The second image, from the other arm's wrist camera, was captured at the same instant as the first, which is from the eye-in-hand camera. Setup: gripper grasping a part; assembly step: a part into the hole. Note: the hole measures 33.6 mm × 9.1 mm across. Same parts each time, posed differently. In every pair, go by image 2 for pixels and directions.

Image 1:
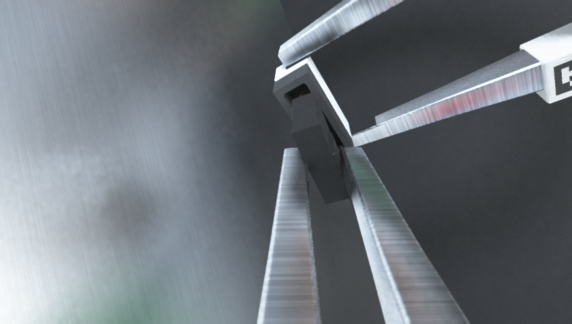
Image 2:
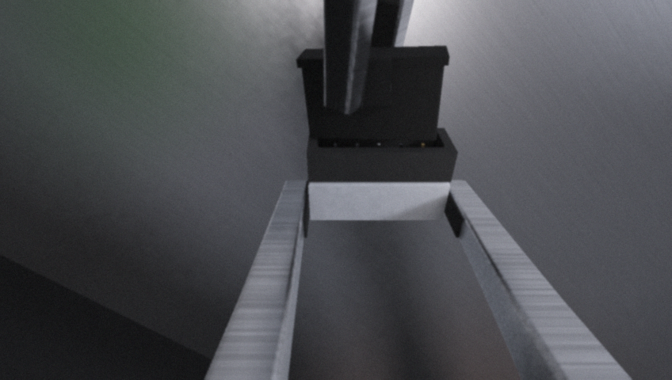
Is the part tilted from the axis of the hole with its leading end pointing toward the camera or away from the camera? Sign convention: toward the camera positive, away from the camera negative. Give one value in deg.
-1

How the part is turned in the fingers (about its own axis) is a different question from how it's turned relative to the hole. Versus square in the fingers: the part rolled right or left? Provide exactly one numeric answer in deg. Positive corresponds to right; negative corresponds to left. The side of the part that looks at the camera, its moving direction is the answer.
+21

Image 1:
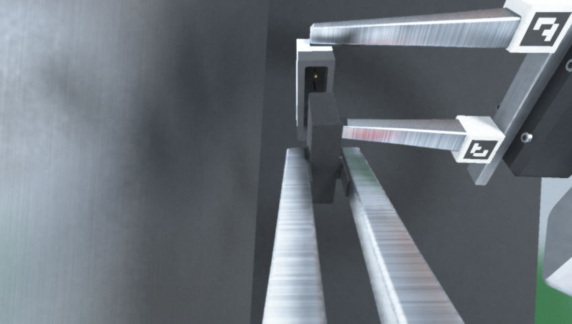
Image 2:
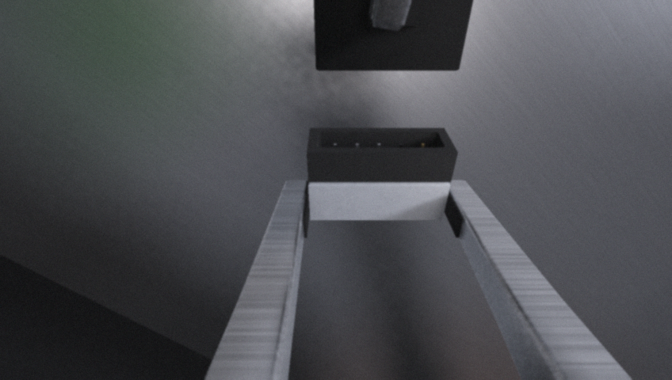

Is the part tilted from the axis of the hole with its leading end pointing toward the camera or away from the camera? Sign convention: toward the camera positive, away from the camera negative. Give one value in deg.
0

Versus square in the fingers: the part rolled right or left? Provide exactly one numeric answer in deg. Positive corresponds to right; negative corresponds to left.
0
